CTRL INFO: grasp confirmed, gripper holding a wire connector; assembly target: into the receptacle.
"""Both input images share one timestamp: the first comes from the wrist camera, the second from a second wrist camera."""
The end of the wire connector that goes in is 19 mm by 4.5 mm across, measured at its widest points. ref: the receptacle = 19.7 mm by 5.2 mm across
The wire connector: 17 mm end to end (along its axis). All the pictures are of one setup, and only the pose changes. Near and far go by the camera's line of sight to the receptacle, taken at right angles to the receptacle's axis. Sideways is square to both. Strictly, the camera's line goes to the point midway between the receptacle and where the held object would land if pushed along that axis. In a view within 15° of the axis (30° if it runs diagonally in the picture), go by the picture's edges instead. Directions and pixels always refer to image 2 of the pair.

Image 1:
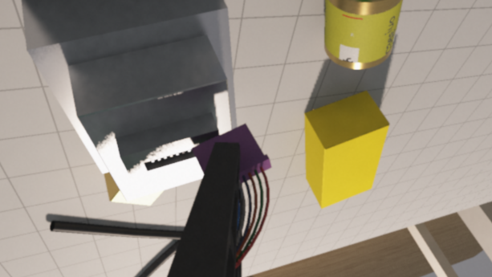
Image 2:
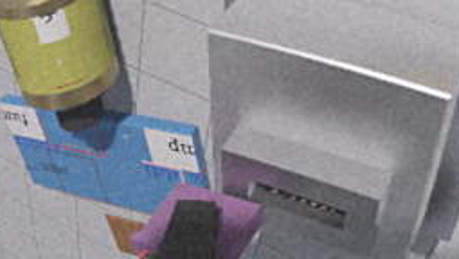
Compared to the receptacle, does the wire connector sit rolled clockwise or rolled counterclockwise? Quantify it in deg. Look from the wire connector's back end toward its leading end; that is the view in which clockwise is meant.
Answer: 8 degrees counterclockwise

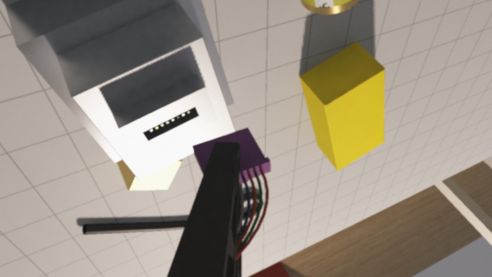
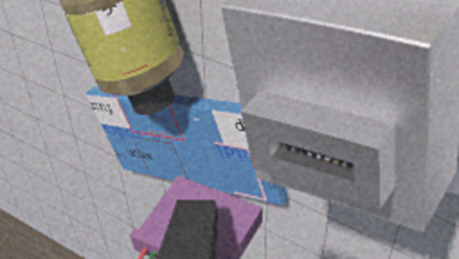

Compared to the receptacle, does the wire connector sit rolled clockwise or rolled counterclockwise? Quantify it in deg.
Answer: 9 degrees clockwise

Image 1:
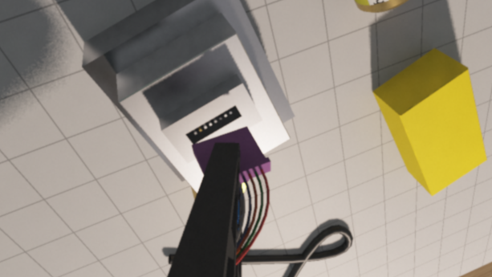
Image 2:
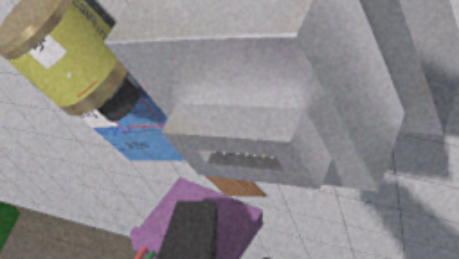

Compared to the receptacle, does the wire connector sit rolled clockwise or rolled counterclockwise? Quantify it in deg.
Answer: 18 degrees clockwise

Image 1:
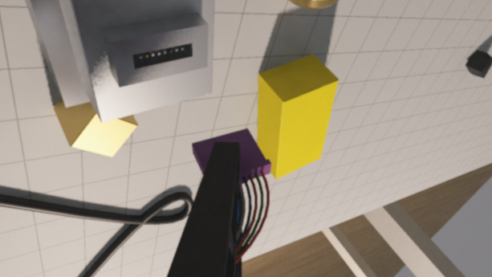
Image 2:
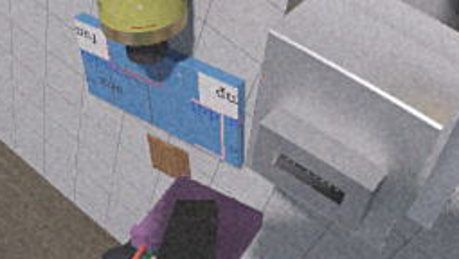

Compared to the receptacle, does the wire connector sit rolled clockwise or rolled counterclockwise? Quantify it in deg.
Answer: 4 degrees counterclockwise

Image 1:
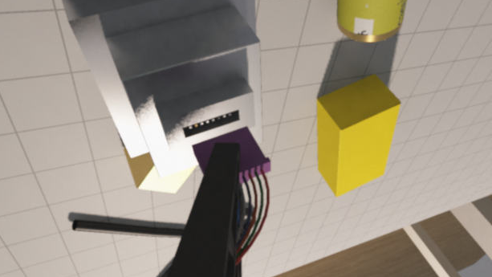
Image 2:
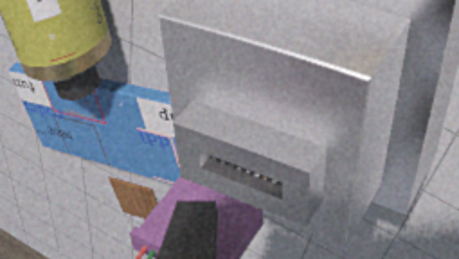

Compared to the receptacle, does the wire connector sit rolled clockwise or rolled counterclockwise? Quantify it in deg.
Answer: 0 degrees
